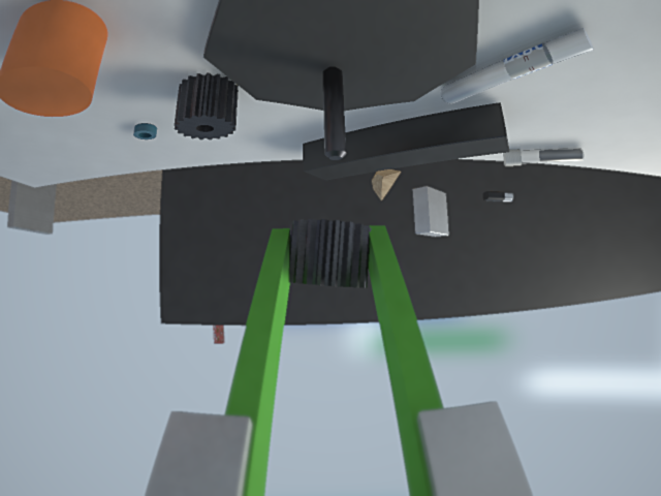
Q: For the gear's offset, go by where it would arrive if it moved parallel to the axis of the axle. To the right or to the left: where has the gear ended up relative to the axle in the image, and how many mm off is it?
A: To the left, 2.7 mm
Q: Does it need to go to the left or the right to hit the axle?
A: right
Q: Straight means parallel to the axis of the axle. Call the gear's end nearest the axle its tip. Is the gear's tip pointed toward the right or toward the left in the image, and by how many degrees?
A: Toward the right, 6.0°
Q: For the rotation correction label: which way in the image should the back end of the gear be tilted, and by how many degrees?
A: Right, 6.0°
